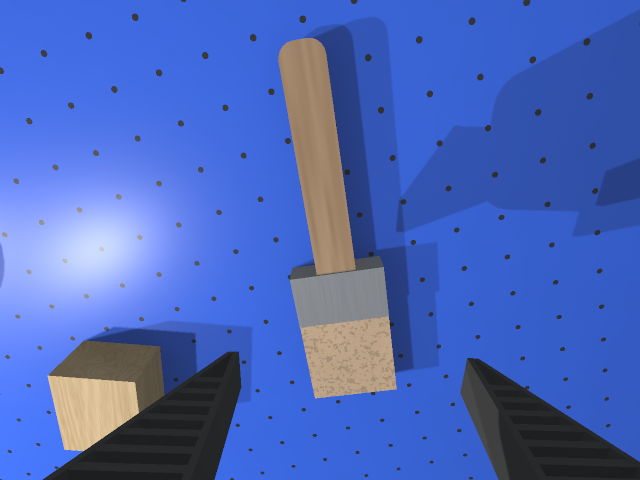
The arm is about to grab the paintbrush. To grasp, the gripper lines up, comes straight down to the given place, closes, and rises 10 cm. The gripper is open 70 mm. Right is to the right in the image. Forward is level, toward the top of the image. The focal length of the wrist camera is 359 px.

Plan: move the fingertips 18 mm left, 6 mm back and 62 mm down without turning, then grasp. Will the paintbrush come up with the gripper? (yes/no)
no

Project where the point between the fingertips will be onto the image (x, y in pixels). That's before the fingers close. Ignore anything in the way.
(305, 293)
